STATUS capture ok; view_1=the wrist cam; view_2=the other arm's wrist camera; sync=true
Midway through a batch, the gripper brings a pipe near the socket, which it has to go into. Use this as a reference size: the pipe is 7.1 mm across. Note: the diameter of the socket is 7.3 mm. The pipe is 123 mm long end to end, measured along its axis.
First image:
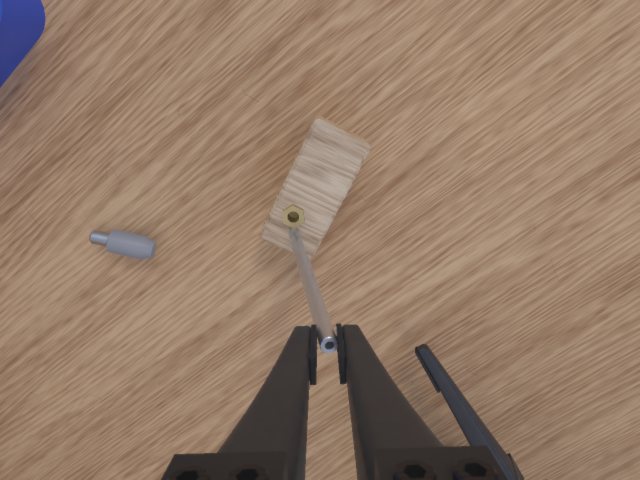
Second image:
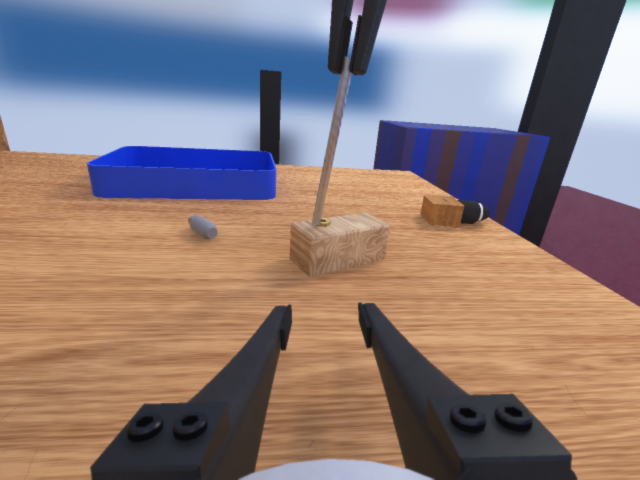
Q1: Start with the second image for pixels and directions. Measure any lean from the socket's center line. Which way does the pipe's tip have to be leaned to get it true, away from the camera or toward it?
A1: Toward
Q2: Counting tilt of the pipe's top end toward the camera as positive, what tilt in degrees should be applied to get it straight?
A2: -6°
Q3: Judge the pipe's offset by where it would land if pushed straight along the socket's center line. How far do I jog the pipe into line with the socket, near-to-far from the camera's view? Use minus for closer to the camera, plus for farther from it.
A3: +9.1 mm
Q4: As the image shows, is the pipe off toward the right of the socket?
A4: No
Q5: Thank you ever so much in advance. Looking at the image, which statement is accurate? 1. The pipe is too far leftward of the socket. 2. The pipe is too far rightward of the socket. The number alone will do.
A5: 1
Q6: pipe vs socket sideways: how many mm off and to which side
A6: 5.1 mm, left
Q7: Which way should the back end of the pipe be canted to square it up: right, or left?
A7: It should be canted left.
